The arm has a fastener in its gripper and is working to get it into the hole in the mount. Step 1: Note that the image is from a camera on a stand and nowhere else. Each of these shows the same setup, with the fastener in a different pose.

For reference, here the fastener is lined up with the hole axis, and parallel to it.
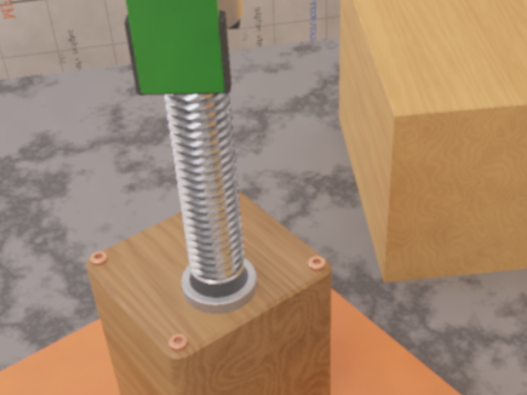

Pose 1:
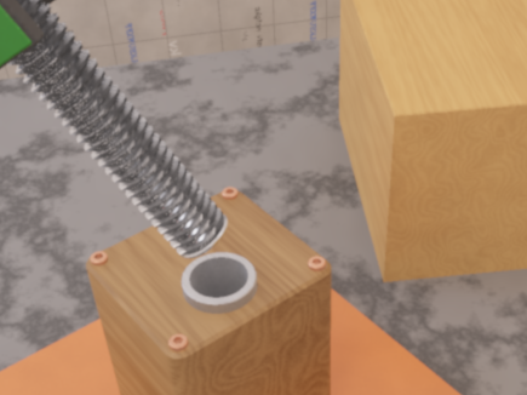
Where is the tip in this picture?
[204, 237]

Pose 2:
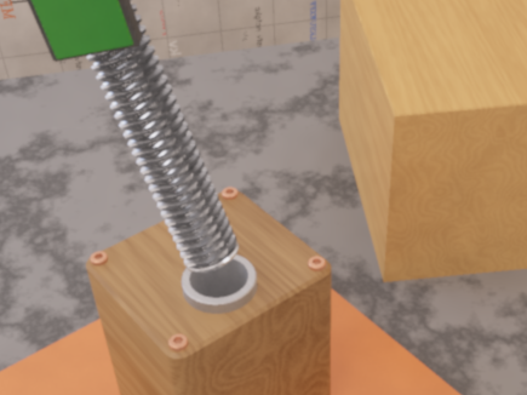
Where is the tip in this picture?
[213, 257]

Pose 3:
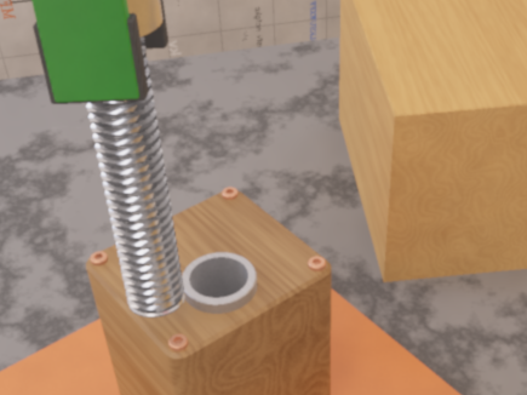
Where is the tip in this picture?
[157, 300]
